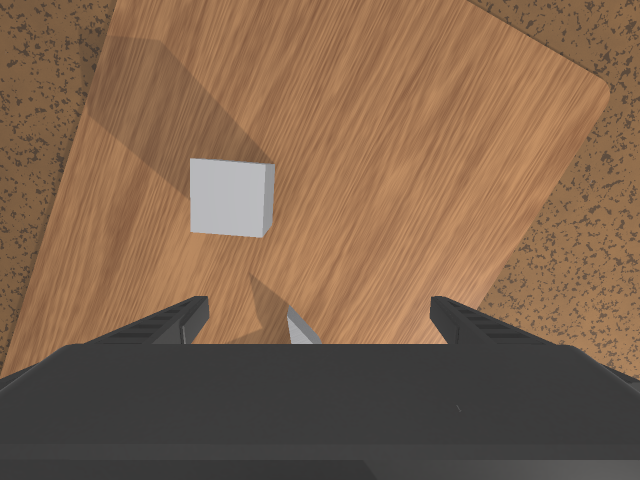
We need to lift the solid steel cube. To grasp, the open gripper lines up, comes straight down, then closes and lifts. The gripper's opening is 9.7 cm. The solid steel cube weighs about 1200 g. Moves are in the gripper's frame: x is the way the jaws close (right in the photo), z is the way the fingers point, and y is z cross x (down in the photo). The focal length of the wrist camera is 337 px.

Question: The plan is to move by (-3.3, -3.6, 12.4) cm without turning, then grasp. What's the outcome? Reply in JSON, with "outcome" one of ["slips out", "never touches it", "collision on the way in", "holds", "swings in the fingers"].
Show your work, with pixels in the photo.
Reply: Open fingertips: (214, 197) and (339, 197)
Their height above the table: 3.4 cm
Way in: a finger hits the solid steel cube at (205, 192).
Answer: {"outcome": "collision on the way in"}

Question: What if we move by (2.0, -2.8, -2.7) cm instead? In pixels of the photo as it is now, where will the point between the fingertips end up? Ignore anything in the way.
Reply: (378, 264)

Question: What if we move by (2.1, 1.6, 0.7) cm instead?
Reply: (363, 333)

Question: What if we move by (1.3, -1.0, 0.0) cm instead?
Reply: (349, 286)

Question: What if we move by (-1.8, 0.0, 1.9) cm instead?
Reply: (282, 290)

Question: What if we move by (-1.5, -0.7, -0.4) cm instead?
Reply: (283, 296)

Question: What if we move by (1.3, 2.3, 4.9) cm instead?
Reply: (342, 309)

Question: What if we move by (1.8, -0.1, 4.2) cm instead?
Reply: (352, 274)

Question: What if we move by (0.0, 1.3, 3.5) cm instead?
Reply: (319, 302)
